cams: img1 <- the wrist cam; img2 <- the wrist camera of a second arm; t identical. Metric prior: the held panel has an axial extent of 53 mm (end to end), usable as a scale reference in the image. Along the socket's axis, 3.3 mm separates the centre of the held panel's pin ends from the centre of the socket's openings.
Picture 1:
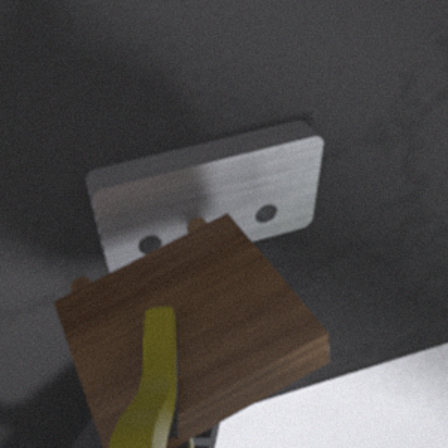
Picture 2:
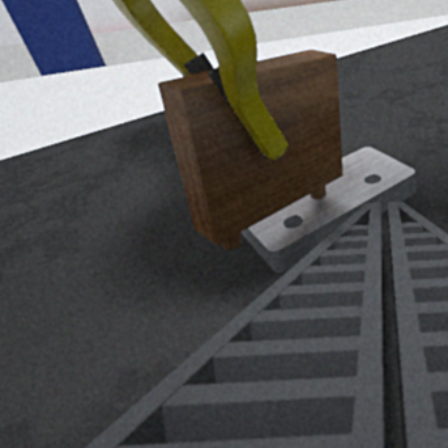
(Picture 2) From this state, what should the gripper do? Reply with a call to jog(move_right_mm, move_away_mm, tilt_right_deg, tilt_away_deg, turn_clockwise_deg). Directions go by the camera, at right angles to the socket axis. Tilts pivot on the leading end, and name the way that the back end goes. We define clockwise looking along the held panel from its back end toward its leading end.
jog(20.9, 8.2, -6, -2, 11)
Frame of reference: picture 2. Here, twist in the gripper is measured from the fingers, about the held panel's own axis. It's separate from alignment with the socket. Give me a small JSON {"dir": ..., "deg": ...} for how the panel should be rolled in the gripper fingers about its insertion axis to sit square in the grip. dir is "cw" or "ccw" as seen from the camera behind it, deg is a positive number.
{"dir": "cw", "deg": 5}
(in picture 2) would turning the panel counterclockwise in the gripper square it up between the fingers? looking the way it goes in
no
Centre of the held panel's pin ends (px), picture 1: (138, 253)
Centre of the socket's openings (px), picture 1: (209, 229)
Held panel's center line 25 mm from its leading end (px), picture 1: (173, 314)
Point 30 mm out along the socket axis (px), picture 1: (249, 300)
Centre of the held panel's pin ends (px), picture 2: (279, 218)
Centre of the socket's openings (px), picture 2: (335, 198)
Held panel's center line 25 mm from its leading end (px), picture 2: (270, 153)
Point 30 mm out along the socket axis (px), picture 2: (322, 127)
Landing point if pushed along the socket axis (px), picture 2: (281, 225)
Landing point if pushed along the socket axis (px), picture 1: (135, 246)
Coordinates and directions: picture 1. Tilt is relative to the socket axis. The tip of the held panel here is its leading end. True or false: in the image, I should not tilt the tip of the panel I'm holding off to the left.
True
